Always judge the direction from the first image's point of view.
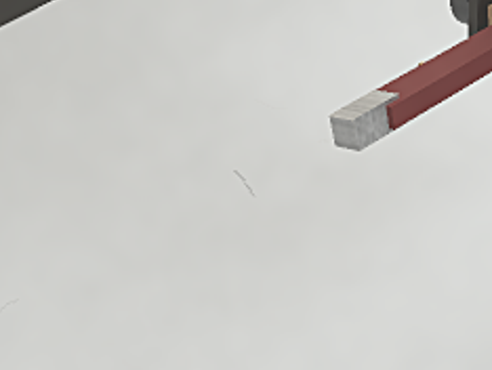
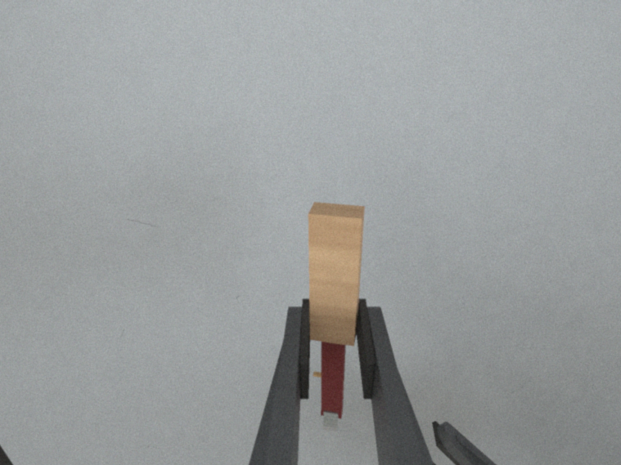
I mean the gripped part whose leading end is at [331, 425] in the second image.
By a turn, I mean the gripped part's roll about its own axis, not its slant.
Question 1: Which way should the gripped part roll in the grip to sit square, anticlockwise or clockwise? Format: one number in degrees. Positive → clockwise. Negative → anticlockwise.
11
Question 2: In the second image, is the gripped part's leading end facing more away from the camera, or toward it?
away
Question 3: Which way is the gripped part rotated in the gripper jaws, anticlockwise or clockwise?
anticlockwise
